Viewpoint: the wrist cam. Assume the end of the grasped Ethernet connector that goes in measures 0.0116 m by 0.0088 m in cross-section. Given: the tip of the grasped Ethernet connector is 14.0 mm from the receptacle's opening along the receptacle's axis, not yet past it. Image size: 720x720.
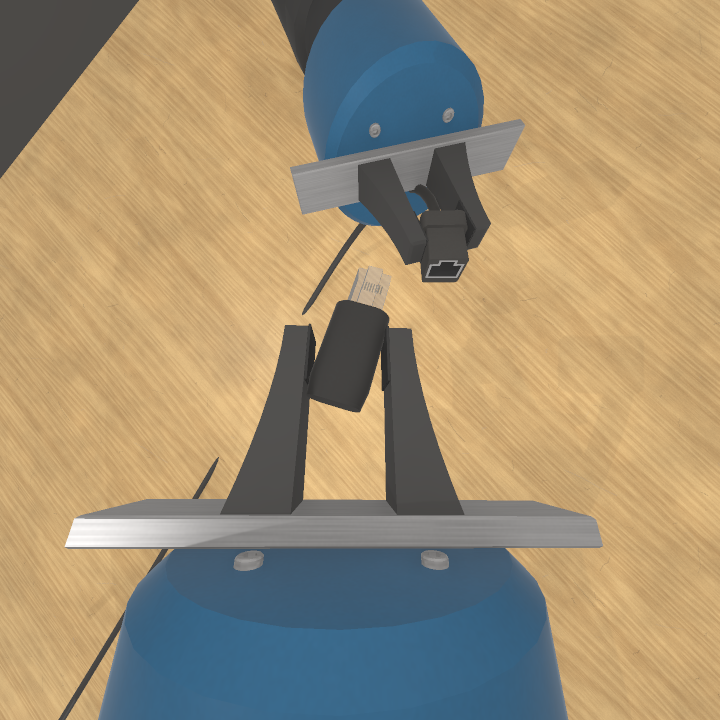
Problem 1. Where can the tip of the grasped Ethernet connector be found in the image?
[374, 277]

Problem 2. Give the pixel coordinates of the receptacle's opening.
[444, 271]

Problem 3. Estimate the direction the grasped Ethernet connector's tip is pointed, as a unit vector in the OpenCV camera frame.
[0.28, -0.90, 0.34]

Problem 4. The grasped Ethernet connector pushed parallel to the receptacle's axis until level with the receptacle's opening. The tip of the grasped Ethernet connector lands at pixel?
[374, 245]

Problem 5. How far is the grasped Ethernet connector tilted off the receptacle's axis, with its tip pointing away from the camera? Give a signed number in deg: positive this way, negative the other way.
4

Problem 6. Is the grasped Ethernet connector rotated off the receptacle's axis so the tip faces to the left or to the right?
Right

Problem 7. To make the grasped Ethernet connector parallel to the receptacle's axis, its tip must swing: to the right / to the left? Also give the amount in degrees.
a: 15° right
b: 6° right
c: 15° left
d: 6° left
c

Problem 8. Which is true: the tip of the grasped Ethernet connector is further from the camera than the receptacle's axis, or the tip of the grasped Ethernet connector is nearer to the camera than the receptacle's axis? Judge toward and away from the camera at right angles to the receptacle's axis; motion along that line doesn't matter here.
Nearer

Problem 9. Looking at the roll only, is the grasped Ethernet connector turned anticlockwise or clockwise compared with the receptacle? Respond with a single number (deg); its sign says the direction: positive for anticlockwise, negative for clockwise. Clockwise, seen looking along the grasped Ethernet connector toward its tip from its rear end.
-4
